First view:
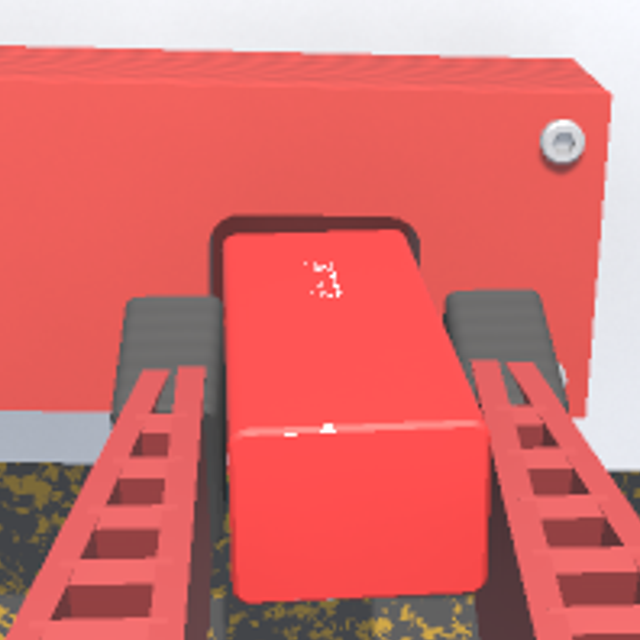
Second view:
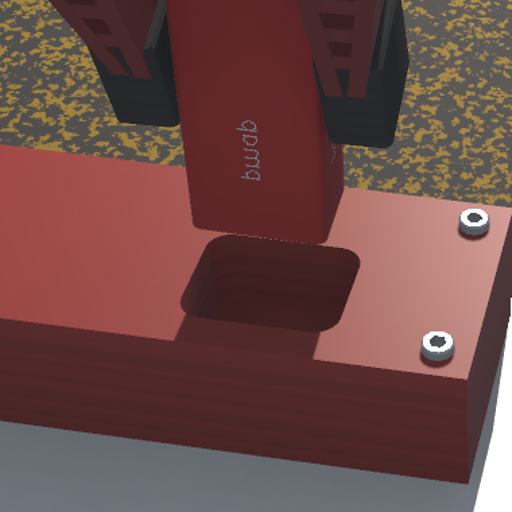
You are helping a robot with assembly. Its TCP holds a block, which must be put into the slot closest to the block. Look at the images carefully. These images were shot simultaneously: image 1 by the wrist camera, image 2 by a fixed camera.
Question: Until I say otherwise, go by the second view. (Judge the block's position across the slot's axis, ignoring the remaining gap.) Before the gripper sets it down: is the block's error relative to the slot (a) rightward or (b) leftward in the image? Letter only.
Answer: a

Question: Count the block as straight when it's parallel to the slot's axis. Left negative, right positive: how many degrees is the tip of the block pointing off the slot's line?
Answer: -2°

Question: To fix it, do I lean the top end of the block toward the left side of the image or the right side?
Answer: Left side

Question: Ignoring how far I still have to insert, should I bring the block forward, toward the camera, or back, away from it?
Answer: I should bring it forward.

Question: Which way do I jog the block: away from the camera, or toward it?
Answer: toward

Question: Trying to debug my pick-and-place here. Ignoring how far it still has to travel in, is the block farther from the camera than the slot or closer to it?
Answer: Farther

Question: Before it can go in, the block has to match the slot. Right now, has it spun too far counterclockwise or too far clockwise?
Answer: counterclockwise

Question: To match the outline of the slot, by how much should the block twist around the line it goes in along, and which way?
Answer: Clockwise, 2°.
